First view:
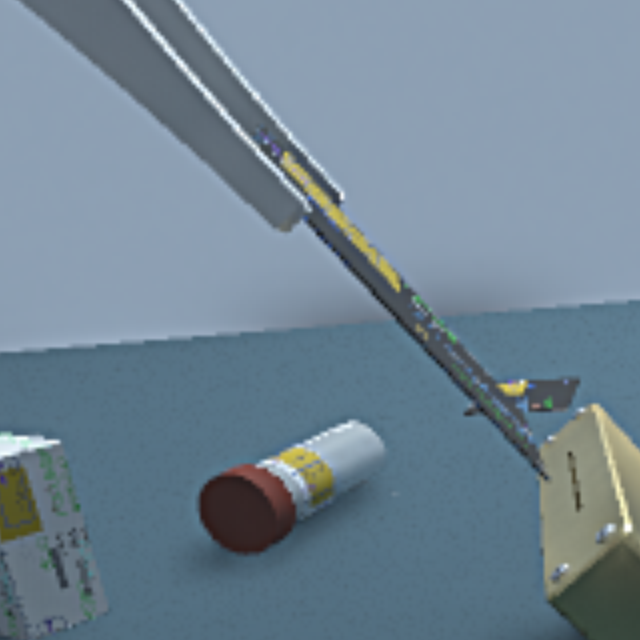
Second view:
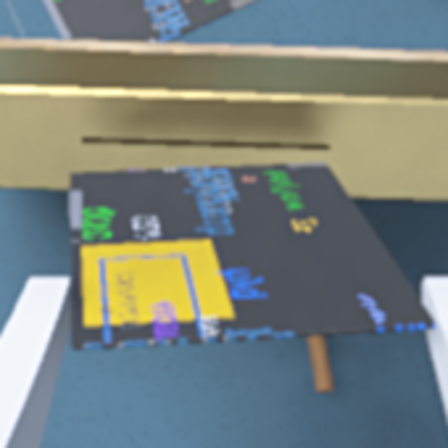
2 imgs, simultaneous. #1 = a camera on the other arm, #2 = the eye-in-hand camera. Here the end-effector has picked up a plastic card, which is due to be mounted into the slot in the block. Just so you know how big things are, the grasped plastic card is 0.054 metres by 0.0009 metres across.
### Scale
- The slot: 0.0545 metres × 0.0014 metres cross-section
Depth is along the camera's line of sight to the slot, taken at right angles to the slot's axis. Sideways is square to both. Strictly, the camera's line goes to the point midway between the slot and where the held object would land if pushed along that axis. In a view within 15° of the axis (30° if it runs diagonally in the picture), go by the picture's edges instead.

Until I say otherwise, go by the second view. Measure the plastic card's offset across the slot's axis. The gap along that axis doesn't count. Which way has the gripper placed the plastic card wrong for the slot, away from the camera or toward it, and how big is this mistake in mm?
Away from the camera, 2 mm.
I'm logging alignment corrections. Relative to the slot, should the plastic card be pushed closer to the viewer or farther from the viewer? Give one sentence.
It should be pushed closer to the viewer.
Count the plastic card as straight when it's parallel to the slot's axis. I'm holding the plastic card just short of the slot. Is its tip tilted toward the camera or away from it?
Away from the camera.
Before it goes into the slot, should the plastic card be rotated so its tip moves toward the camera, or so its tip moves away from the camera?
It should be rotated so its tip moves toward the camera.
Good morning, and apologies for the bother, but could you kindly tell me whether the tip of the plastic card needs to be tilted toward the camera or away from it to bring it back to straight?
Toward
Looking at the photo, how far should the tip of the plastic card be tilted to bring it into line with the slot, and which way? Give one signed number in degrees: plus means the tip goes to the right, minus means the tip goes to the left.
7°
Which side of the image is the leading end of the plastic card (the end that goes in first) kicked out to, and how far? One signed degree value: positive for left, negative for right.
7°
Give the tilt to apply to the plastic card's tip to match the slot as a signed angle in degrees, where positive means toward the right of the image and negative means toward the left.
+7°
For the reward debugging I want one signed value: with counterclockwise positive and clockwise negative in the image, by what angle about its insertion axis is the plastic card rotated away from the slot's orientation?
2°
